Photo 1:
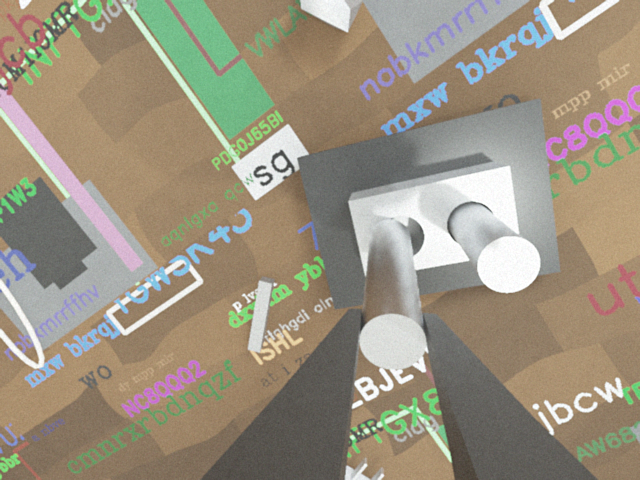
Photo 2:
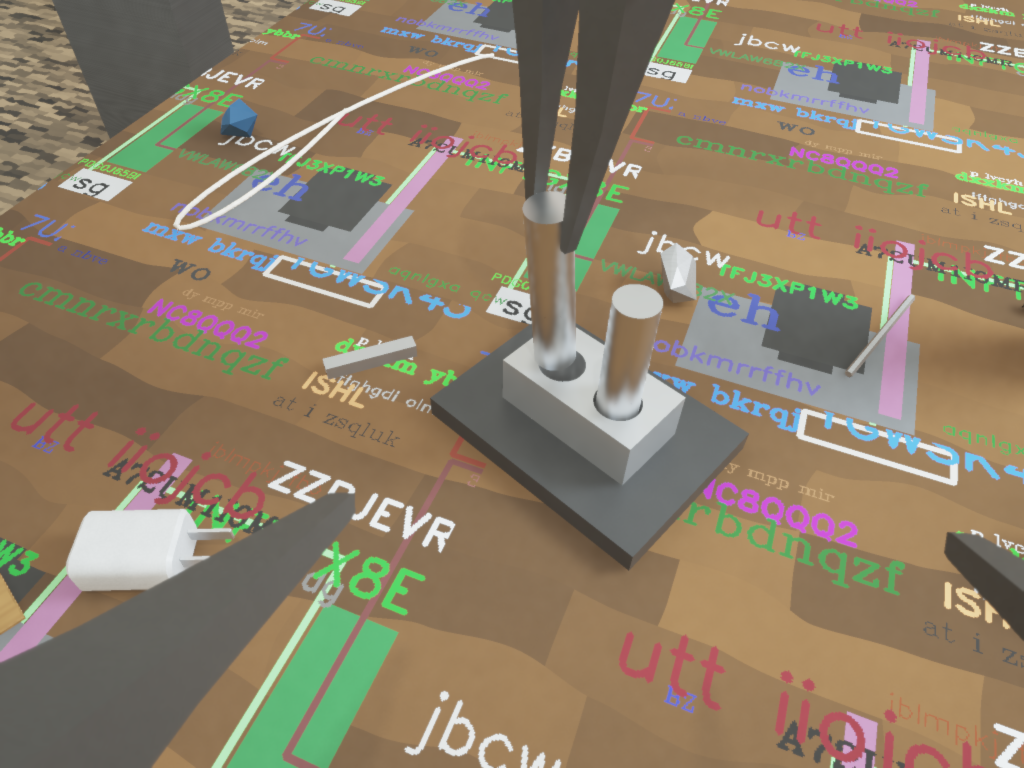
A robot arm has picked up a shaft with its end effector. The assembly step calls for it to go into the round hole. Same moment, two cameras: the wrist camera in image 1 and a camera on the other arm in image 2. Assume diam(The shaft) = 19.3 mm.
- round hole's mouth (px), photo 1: [401, 237]
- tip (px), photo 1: [389, 238]
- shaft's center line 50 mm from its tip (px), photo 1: [391, 287]
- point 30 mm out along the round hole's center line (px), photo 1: [405, 256]
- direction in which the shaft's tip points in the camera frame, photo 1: [0.14, -0.36, 0.92]
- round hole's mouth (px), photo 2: [562, 363]
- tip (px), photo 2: [555, 354]
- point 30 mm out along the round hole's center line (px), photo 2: [567, 316]
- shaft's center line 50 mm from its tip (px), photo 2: [551, 275]
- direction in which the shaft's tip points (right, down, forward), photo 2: [0.08, 0.62, 0.78]
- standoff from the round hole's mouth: 1 mm
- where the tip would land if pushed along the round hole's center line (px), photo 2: [554, 356]
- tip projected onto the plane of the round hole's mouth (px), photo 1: [389, 237]
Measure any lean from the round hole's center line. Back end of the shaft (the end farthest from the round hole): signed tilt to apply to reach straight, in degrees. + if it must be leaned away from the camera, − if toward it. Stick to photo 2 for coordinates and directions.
4°
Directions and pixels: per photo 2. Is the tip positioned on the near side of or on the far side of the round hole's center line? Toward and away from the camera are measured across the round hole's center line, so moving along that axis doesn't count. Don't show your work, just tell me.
far side
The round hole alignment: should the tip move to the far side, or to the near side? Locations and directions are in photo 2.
near side
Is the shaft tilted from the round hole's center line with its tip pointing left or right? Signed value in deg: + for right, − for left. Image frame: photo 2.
5
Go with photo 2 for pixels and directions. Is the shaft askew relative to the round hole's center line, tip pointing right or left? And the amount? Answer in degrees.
right, 5°
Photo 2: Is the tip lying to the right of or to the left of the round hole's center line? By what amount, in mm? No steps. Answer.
left, 4 mm
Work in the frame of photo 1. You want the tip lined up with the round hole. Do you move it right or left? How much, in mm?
right, 6 mm
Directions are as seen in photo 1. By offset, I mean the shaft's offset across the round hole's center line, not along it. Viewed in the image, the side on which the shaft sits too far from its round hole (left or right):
Left
